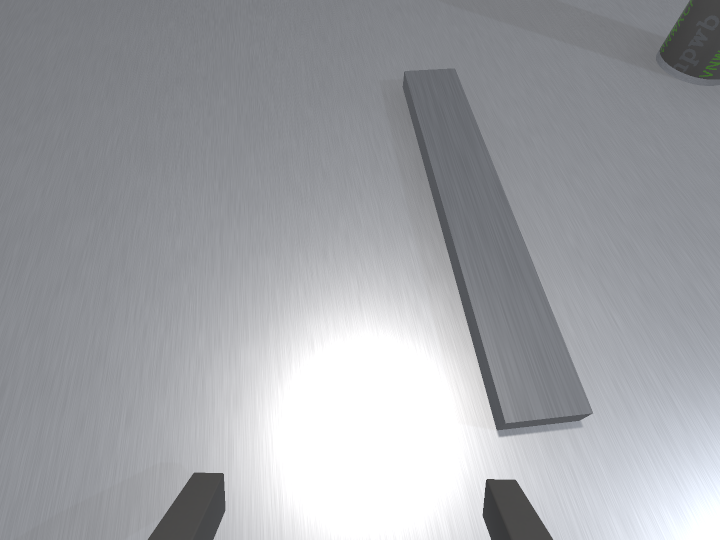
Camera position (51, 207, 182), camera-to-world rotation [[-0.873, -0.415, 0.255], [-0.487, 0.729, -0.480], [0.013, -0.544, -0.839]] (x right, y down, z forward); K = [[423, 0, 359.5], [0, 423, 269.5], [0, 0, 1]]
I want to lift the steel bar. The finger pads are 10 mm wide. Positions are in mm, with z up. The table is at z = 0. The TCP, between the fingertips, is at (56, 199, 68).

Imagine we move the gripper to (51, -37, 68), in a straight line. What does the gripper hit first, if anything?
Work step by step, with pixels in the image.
Path of the gripper's tip: (354, 495) to (593, 39)
Height above the table: 68 mm to 68 mm
Nothing is in the way.
Answer: Nothing

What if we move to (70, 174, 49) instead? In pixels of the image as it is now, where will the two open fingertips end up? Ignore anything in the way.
(257, 396) and (455, 400)
